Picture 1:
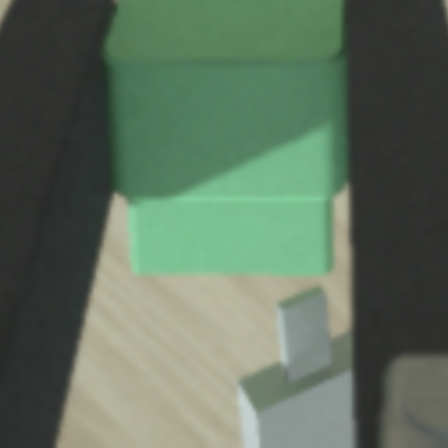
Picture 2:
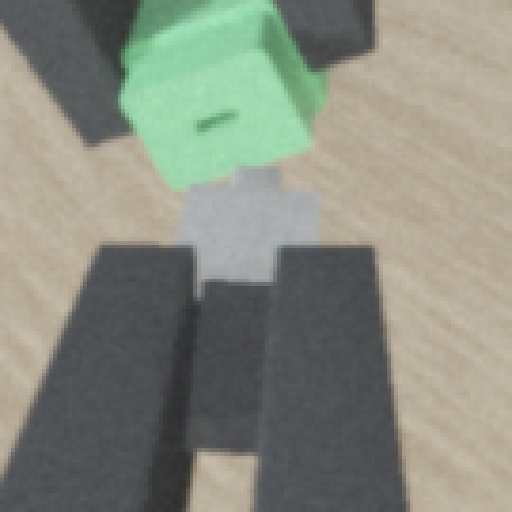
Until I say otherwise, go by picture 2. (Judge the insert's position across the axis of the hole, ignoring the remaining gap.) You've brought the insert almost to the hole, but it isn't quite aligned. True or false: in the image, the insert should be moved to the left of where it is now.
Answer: True

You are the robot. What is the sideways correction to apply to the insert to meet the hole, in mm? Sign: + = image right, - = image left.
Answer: -6.0 mm

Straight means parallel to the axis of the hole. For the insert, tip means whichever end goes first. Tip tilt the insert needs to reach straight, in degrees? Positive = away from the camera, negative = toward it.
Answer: -7.8°

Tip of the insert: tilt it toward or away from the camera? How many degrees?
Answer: Toward, 7.8°

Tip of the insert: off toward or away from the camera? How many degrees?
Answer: Away, 7.8°

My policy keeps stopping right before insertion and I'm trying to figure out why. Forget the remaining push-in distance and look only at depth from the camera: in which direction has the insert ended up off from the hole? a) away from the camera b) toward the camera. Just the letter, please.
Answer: b

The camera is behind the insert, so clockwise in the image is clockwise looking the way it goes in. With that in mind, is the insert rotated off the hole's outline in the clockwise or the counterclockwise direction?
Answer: It's rotated off in the clockwise direction.

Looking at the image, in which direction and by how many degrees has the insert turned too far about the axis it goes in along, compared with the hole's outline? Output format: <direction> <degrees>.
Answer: clockwise 27.3

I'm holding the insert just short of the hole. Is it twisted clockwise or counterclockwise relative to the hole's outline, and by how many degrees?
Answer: Clockwise, 27.3 degrees.
